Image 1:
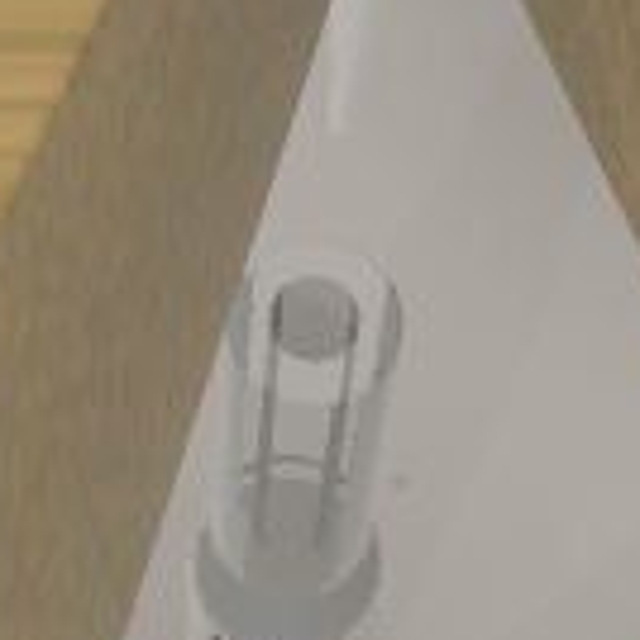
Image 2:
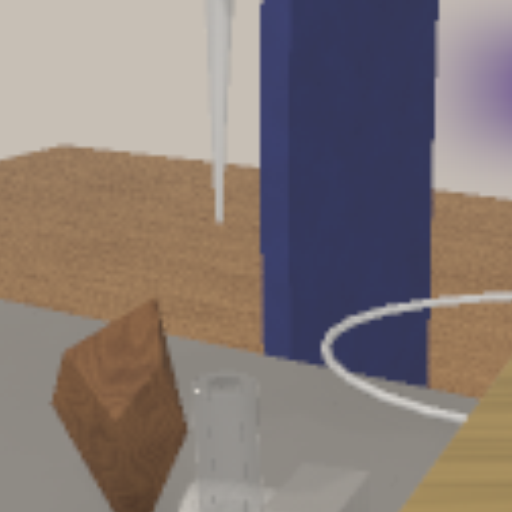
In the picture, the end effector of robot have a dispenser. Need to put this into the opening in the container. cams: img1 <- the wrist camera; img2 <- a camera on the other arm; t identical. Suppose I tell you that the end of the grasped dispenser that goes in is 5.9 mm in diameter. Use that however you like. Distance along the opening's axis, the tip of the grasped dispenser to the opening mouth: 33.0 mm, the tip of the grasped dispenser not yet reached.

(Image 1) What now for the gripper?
It's lined up and straight, so push it straight in.
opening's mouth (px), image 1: (314, 318)
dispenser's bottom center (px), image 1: (339, 130)
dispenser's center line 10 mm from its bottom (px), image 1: (347, 64)
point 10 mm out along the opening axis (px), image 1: (320, 266)
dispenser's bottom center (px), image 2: (219, 221)
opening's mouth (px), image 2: (224, 382)
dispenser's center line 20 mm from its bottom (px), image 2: (218, 119)
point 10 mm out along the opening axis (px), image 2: (222, 334)
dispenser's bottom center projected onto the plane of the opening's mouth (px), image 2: (224, 381)
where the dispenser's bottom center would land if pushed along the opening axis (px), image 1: (317, 316)
